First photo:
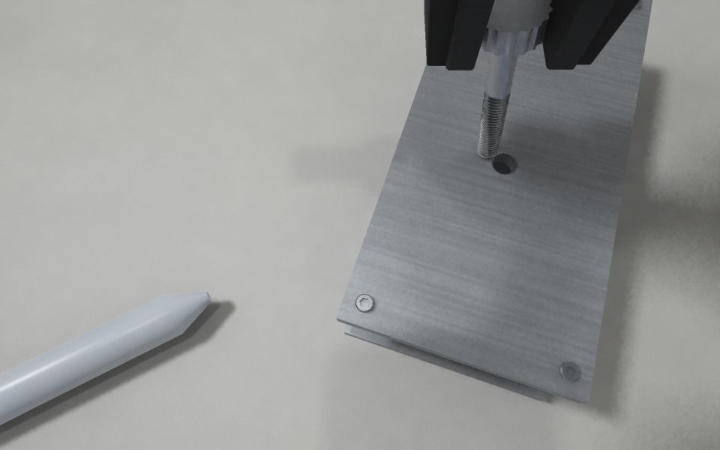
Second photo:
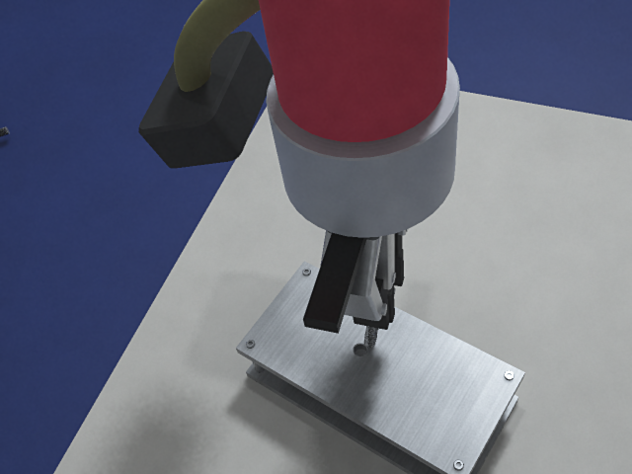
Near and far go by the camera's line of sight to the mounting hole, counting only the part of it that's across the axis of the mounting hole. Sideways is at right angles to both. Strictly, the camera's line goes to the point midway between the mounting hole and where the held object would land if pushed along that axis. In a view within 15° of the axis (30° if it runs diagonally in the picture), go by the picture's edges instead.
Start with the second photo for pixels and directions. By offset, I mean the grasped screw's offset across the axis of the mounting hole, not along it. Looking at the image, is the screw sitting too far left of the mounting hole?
No

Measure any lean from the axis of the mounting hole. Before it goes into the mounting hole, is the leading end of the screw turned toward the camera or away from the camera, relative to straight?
toward

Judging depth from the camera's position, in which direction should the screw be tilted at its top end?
Toward the camera's position

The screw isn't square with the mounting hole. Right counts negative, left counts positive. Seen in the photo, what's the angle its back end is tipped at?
-9°

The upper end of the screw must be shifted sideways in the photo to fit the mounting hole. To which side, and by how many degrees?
Left, 9°

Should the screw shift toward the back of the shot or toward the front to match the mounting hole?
Toward the front

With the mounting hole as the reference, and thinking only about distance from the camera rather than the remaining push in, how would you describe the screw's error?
Further from the camera than the target
